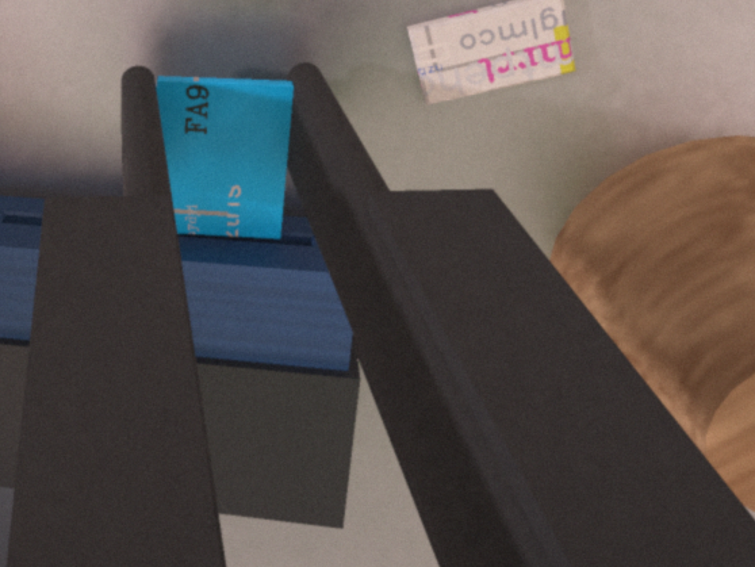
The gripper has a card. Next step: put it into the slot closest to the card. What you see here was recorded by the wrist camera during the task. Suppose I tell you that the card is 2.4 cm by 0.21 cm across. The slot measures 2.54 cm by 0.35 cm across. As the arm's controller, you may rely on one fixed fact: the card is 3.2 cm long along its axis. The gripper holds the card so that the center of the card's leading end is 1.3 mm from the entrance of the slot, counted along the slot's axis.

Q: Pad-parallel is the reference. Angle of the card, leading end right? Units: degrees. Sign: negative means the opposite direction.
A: -0.7
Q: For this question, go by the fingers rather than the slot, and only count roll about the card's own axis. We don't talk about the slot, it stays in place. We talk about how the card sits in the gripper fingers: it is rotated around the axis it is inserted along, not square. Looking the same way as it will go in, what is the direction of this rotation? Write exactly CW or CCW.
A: CW
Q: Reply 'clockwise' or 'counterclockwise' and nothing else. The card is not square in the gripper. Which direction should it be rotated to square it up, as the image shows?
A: counterclockwise
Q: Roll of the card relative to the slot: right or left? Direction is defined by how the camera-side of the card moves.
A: Right
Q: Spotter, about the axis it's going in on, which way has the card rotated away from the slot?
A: Counterclockwise
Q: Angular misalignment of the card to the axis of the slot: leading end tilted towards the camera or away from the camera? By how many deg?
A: 1.0° away
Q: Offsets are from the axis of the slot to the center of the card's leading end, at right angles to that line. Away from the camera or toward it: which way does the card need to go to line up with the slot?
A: away
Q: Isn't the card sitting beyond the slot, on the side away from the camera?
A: No
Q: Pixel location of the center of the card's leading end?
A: (216, 232)
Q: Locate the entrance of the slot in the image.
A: (244, 234)
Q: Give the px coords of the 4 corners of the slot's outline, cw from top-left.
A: (179, 225), (311, 234), (312, 244), (178, 234)
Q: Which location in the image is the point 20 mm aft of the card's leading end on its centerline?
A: (221, 140)
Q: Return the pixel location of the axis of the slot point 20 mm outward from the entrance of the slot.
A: (249, 142)
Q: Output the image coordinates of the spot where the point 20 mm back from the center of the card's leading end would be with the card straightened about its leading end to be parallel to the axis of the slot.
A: (219, 139)
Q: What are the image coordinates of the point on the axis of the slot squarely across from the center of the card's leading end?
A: (244, 229)
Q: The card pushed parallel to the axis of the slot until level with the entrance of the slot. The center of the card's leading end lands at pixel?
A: (216, 238)
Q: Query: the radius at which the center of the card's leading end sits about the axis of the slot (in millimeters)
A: 5.7
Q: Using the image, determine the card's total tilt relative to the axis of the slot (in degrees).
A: 1.3
